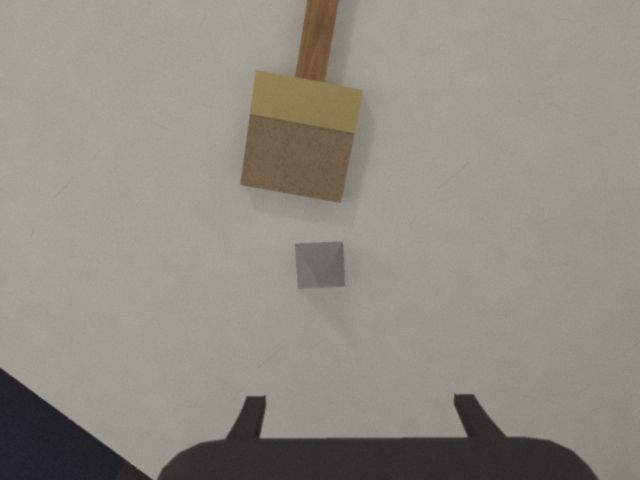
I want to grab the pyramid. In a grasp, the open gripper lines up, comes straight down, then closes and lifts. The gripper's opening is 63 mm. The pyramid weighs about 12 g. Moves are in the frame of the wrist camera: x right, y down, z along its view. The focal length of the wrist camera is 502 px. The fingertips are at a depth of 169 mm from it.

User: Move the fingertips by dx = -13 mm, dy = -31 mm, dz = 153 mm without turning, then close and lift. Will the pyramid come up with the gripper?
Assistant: Yes.

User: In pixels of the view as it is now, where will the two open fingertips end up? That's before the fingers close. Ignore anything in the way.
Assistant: (271, 276) and (369, 275)
